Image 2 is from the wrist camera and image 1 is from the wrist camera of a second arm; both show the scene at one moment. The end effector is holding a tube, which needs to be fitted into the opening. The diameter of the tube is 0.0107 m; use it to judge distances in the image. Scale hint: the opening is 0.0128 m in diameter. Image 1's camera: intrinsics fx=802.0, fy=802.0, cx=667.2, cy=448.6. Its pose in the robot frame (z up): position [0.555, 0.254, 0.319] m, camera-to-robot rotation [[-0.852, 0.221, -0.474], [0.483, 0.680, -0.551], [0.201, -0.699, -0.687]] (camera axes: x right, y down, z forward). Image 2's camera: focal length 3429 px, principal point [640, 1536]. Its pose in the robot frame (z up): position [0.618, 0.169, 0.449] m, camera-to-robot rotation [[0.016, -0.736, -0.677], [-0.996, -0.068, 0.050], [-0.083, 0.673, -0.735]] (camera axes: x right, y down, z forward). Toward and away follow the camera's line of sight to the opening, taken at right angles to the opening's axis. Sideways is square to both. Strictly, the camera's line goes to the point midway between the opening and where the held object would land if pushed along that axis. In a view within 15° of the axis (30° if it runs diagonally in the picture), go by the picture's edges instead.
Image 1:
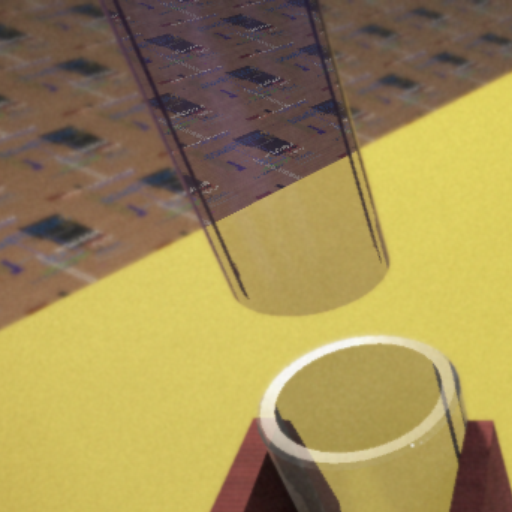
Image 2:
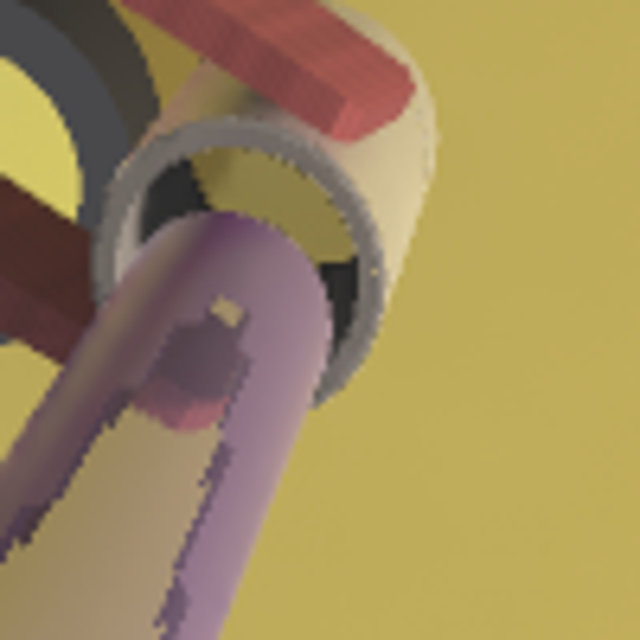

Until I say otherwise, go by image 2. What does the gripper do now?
It's lined up and straight, so push it straight in.

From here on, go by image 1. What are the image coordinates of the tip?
[311, 270]

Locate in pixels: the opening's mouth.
[359, 394]

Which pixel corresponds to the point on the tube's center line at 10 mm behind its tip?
[261, 130]

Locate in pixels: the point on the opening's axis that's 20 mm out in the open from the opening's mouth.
[274, 154]

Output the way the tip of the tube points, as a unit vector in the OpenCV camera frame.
[-0.02, 0.69, 0.73]

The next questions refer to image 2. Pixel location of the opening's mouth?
[237, 276]

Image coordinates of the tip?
[225, 322]

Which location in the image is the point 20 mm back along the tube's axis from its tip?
[171, 427]

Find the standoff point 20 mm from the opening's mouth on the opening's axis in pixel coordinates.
[188, 369]

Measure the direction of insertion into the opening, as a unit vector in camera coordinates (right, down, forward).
[0.02, -0.53, 0.85]

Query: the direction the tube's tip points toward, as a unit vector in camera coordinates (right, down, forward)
[0.02, -0.53, 0.85]

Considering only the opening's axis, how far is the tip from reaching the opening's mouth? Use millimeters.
11 mm

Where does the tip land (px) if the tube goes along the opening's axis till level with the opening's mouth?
[250, 272]

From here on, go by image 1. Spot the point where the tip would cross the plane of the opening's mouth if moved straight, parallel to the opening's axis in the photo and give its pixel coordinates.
[354, 389]

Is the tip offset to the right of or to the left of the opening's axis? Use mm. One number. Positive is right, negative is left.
0
